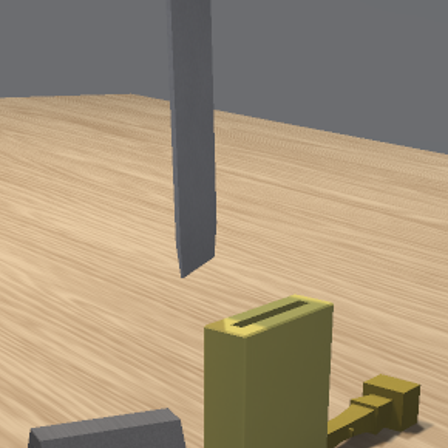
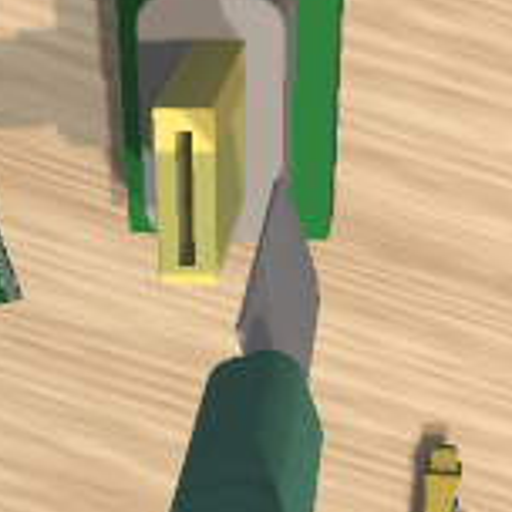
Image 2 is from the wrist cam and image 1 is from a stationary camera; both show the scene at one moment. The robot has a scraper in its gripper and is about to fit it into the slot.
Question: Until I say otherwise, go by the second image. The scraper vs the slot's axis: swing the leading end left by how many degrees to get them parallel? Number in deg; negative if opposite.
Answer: -0.8
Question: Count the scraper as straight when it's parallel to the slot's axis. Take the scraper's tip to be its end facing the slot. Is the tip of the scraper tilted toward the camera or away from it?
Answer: away
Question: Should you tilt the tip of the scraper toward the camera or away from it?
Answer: toward
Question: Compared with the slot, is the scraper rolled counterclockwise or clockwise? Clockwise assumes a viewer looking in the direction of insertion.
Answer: Counterclockwise
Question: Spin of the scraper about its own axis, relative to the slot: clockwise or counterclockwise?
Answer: Counterclockwise
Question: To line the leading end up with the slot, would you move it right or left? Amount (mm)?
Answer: Left, 21.9 mm
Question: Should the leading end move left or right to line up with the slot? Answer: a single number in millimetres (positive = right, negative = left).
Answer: -21.9
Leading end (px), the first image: x=198, y=267
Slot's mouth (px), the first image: x=271, y=313
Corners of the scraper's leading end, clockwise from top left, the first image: x=181, y=277, x=211, y=257, x=213, y=257, x=183, y=278
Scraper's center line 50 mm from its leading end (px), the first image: x=190, y=39
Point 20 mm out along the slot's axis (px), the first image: x=274, y=224
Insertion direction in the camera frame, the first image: [-0.04, 0.93, 0.37]
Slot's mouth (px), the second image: x=185, y=201
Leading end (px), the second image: x=300, y=228
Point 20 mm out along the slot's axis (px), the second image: x=166, y=243
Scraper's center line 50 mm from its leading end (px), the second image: x=277, y=347
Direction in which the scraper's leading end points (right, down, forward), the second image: [0.13, -0.59, 0.80]
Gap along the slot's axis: 6.3 mm
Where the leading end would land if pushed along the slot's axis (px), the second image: x=303, y=214
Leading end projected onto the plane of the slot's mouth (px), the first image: x=198, y=293
